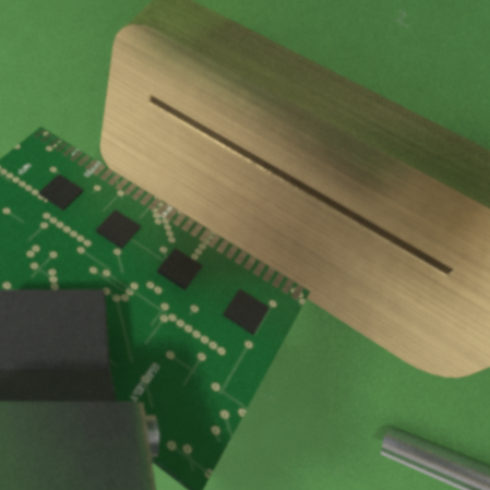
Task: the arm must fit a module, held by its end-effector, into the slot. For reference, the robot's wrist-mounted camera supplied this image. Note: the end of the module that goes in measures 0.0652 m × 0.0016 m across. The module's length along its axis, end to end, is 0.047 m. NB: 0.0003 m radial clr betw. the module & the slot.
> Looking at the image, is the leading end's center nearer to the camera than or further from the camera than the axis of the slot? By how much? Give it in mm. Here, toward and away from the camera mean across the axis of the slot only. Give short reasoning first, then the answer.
Leading end at (164, 204), slot at (286, 178)
Gap along the axis ≈ 15.9 mm
Pushed straight in, it lands at (204, 155)
Its miss has a component of 28.2 px further from the camera
Scale that way ≈ 3.16 px/mm
Offset = 28.2 / 3.16 = 8.9 mm
=> further, 8.9 mm
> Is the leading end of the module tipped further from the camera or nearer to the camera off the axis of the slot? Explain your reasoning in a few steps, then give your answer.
If it were straight, the module would be seen about 58° from end-on
It's seen about 47° from end-on
Its back end leans 58 - 47 = 11° nearer to the camera, so its leading end points further from the camera
=> further
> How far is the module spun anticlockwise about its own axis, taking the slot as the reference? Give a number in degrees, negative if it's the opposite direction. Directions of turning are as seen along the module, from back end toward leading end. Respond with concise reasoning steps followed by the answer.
Across its leading end, its midline runs from (45, 131) to (303, 289)
Matched to the slot, that would run from (45, 131) to (303, 289)
So it's rolled about 0°
=> 0
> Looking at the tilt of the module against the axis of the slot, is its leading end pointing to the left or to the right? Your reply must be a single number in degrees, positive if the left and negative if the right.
0
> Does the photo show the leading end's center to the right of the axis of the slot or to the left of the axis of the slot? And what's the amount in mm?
left, 16.0 mm
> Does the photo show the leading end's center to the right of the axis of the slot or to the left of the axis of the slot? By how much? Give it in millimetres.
left, 16.0 mm
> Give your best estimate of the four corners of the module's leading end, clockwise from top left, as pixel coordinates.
(45, 128), (305, 287), (301, 291), (44, 133)
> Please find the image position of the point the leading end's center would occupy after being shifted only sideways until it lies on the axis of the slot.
(246, 233)
